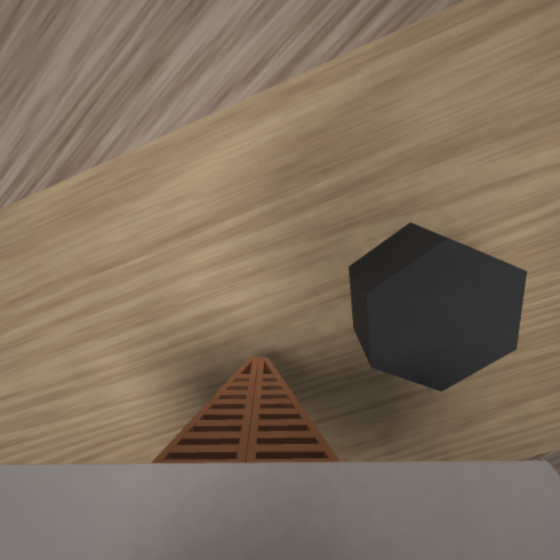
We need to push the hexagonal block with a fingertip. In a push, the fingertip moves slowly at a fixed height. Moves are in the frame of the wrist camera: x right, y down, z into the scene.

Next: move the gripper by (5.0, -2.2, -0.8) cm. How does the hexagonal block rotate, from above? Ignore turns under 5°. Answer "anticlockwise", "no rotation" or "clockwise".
no rotation
